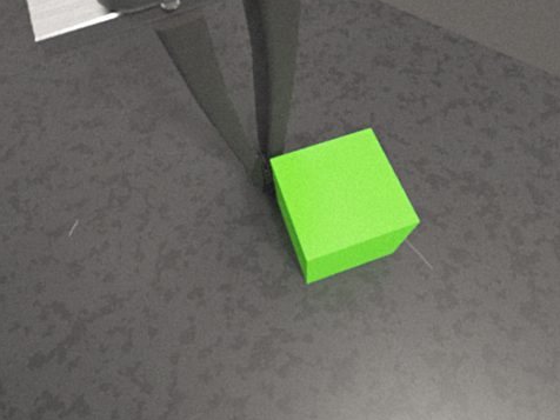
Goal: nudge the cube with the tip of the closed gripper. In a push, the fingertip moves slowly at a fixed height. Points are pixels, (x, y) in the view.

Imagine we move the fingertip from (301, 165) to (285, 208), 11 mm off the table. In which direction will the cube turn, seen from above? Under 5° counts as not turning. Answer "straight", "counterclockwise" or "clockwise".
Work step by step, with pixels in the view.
In the view, it goes mostly down.
The center of mass is at (336, 210). Projected to the push's height, it's at (334, 220).
The push's line passes left of the center of mass.
Pushing down, left of the center of mass, turns it counterclockwise.
Answer: counterclockwise
